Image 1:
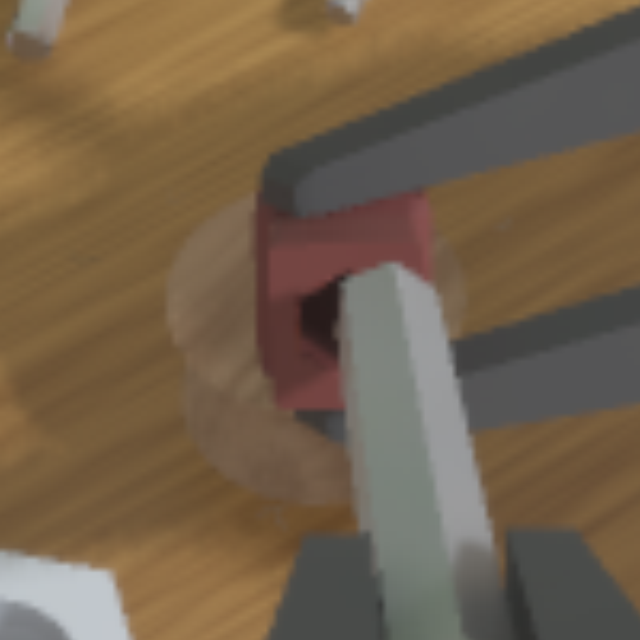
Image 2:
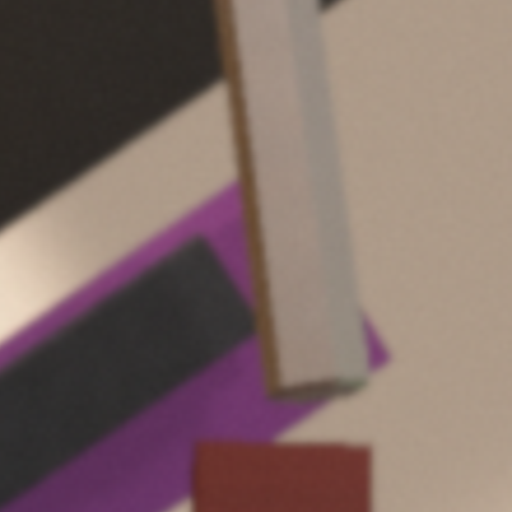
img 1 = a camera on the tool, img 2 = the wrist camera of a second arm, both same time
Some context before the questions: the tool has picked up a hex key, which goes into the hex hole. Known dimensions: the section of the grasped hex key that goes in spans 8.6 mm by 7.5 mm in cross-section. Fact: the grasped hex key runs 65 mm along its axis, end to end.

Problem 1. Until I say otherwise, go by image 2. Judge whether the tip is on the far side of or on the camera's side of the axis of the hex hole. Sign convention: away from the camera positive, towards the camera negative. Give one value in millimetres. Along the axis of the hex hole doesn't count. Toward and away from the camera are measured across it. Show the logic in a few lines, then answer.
Image 2: tip at (318, 395), hex hole at (285, 453)
Image 1: tip at (385, 307), hex hole at (347, 326)
Let g be the gap along the axis, d the offset away from image 2's camera, and s the offset to the right in image 2
s ≈ 2.5 mm
In image 2 it looks 4.8 mm out along the axis: 0.99 g - 0.14 d = 4.8
In image 1 it looks 3.2 mm across the axis (right is positive): -1.0 d + 0.01 s = 3.2
Solving: g = 4.4 mm, d = -3.2 mm
Answer: -3.2
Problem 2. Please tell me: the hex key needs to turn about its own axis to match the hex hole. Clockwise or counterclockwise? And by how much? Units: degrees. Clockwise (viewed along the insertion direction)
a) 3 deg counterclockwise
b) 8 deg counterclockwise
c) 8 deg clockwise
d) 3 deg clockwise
b
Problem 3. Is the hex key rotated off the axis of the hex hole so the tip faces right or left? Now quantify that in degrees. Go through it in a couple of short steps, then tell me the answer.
Tip at (318, 395)
30 mm back along its center line: (272, 45)
If it were straight, that would be at (326, 44)
The difference has a component of 54.1 px left
At about 11.96 px/mm, that's 54.1 / 11.96 = 4.5 mm
Its tail end leans asin(4.5 / 30) = 9° that way, so its tip points right
Answer: 9 deg right
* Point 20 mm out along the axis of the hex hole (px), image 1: (353, 397)
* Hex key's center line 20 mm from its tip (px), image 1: (403, 416)
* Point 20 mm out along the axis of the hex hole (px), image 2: (291, 219)
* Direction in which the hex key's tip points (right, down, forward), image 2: [0.11, 0.98, -0.19]
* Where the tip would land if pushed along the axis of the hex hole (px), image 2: (317, 449)
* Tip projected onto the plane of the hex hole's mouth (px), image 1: (383, 294)
